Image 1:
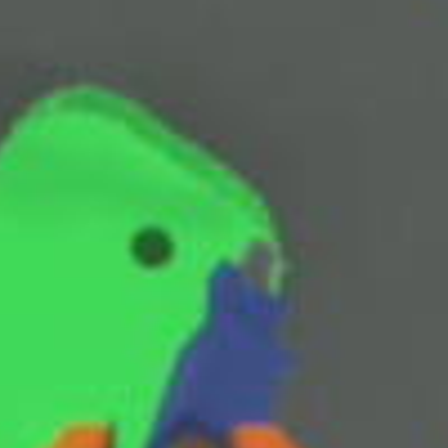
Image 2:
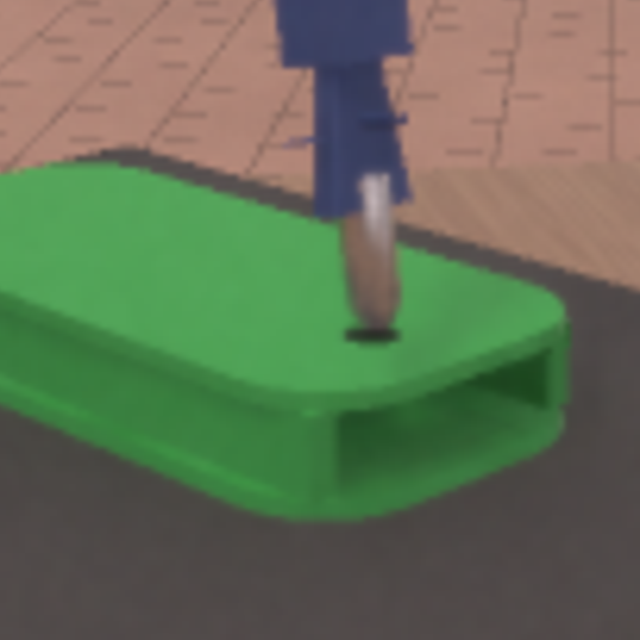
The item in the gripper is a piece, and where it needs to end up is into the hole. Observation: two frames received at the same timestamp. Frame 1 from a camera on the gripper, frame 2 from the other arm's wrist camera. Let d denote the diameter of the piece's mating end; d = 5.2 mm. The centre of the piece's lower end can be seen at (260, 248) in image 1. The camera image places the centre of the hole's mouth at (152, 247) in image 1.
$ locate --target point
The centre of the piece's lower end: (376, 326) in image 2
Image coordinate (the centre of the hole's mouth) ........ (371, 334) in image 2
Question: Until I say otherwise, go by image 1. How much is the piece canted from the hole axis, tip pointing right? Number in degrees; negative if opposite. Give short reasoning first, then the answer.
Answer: Tip at (260, 248)
30 mm back along its center line: (222, 378)
If it were straight, that would be at (265, 345)
The difference has a component of 41.0 px left
At about 9.41 px/mm, that's 41.0 / 9.41 = 4.4 mm
Its tail end leans asin(4.4 / 30) = 8° that way, so its tip points right
Answer: 8

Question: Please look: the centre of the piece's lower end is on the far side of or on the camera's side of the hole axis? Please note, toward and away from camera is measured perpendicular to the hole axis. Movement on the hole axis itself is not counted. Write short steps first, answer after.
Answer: Image 1: tip at (260, 248), hole at (152, 247)
Image 2: tip at (376, 326), hole at (371, 334)
Let g be the gap along the axis, d the offset away from image 1's camera, and s the offset to the right in image 1
s ≈ 13.8 mm
In image 1 it looks -2.0 mm out along the axis: 0.35 g + 0.93 d - 0.1 s = -2.0
In image 2 it looks 0.8 mm out along the axis: 0.94 g + 0.06 d - 0.33 s = 0.8
Solving: g = 5.9 mm, d = -2.9 mm
Answer: camera's side

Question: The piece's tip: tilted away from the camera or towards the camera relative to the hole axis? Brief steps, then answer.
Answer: Tip at (260, 248)
30 mm back along its center line: (222, 378)
If it were straight, that would be at (265, 345)
The difference has a component of 37.3 px away from the camera
At about 8.61 px/mm, that's 37.3 / 8.61 = 4.3 mm
Its tail end leans asin(4.3 / 30) = 8° that way, so its tip points towards the camera
Answer: towards
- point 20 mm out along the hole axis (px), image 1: (143, 306)
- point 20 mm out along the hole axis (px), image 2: (373, 138)
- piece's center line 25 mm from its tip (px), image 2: (346, 55)
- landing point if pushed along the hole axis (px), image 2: (376, 385)
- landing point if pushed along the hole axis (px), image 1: (259, 232)
